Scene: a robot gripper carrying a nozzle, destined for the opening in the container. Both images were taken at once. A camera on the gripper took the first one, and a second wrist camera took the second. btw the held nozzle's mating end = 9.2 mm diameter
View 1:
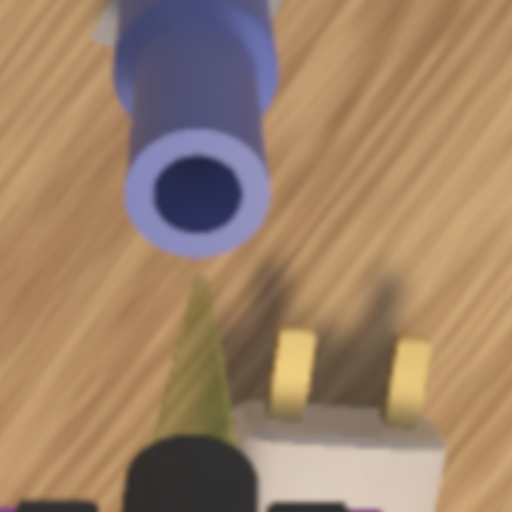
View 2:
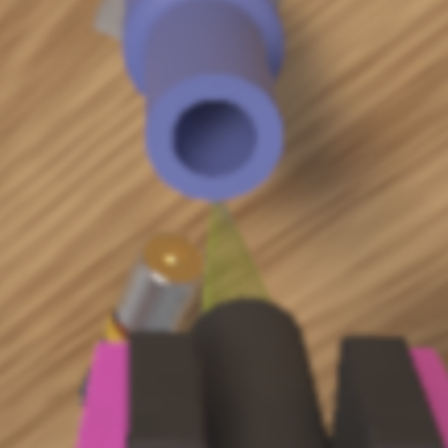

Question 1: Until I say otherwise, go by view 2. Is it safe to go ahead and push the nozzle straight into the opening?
Yes. It's lined up and straight, so push it straight in.
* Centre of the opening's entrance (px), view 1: (197, 195)
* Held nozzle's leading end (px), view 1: (201, 283)
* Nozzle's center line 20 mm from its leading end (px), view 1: (196, 391)
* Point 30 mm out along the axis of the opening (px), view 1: (199, 332)
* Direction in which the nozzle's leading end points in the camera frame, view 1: [0.07, -0.51, 0.86]
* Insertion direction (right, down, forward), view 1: [0.04, -0.51, 0.86]
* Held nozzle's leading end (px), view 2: (218, 207)
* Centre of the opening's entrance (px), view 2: (214, 138)
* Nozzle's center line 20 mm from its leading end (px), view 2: (232, 284)
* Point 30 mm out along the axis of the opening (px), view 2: (225, 236)
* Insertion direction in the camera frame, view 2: [0.01, -0.58, 0.82]
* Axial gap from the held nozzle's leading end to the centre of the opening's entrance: 21.0 mm
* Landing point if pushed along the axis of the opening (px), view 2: (211, 141)
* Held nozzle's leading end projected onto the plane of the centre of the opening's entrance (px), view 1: (199, 191)
